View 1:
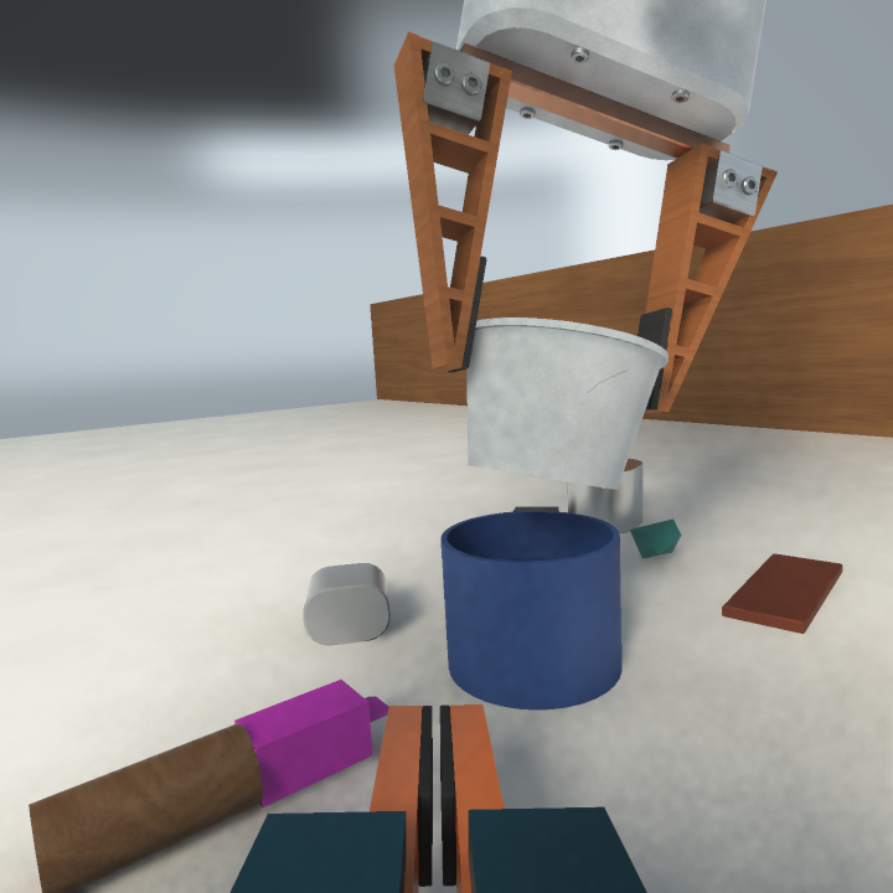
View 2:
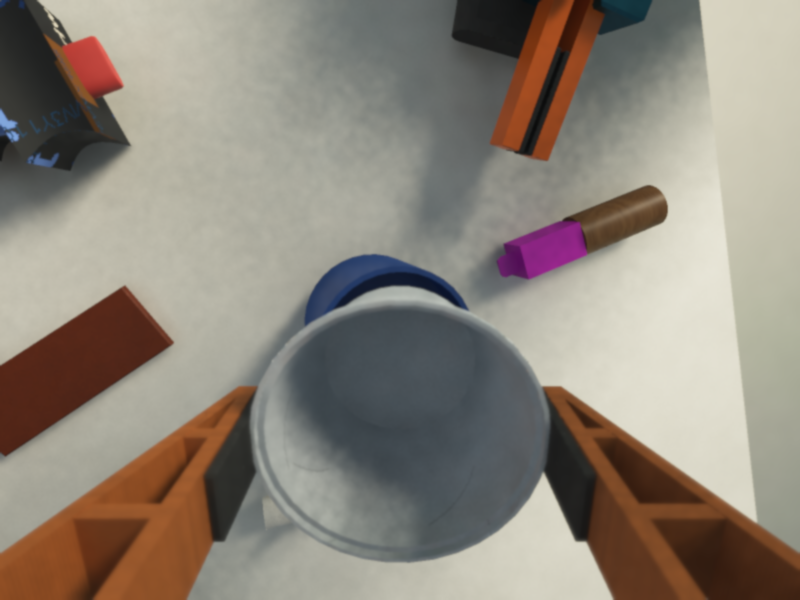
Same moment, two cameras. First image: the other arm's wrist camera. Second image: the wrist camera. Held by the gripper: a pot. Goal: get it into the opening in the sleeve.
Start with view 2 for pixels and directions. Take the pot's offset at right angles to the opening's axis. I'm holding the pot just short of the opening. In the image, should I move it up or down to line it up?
down
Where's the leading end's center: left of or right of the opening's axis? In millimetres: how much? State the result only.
4.1 mm left
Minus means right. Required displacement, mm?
-4.1 mm
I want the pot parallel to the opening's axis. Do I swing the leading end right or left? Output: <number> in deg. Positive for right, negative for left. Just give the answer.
-15.1
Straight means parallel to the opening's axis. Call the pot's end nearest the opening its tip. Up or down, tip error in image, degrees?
Up 6.0°
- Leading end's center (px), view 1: (541, 477)
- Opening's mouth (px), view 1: (528, 533)
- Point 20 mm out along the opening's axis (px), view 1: (526, 470)
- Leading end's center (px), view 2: (399, 361)
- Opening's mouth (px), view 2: (398, 348)
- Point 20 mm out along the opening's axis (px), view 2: (415, 368)
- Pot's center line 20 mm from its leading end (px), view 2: (399, 394)
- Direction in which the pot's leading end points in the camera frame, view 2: [0.00, -0.29, 0.96]
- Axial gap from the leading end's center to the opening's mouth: 17.7 mm
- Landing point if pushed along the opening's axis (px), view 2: (385, 344)
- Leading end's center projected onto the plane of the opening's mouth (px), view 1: (543, 533)
